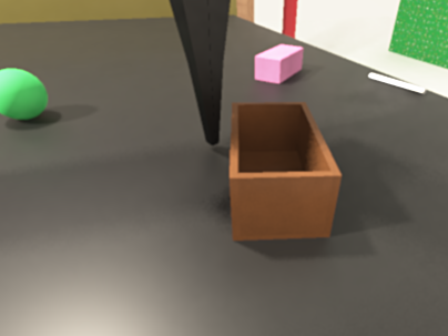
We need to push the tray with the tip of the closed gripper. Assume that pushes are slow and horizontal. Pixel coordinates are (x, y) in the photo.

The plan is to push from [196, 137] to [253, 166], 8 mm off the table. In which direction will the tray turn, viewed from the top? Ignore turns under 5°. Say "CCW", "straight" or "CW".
CW
